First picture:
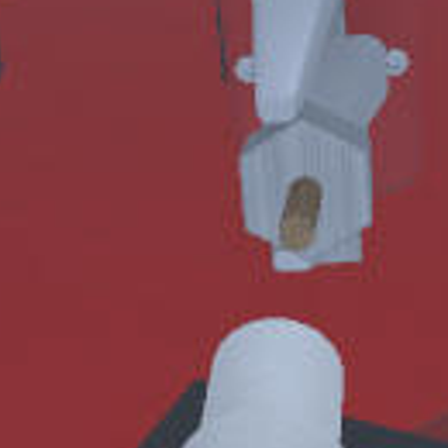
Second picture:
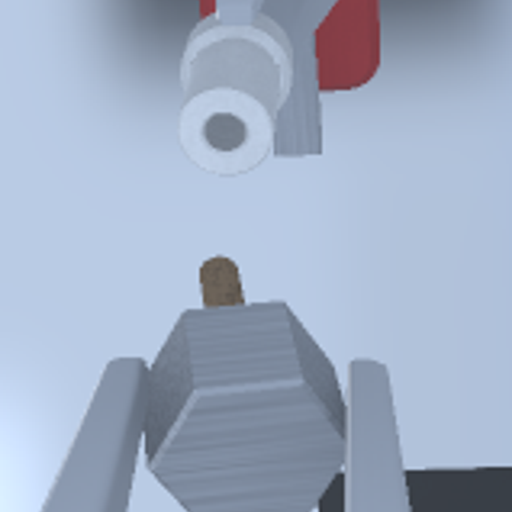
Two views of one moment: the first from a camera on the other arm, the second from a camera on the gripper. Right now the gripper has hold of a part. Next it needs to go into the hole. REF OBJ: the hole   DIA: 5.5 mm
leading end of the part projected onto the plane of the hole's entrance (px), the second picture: (242, 133)
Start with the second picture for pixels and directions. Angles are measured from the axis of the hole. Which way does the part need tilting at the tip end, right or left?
Right
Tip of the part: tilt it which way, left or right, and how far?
11° to the right
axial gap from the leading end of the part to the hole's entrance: 33.5 mm
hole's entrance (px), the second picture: (224, 134)
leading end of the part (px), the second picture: (218, 273)
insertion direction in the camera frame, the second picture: [0.05, -0.54, 0.84]
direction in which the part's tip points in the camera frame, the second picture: [-0.14, -0.53, 0.84]
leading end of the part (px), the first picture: (296, 233)
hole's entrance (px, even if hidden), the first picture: (277, 372)
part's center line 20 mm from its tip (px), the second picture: (238, 382)
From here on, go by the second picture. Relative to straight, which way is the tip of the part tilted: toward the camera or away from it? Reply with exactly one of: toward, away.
away
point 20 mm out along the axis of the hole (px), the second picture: (210, 212)
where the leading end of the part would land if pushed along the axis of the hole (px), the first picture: (278, 392)
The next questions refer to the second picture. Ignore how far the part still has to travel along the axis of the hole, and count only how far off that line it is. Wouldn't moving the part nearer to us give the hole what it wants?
No
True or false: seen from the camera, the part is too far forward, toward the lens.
True
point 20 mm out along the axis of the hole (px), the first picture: (289, 272)
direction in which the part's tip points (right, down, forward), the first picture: [0.00, 0.35, -0.94]
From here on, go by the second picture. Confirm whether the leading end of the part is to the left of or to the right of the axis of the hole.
right
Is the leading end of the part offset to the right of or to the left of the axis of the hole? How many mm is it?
2.2 mm right
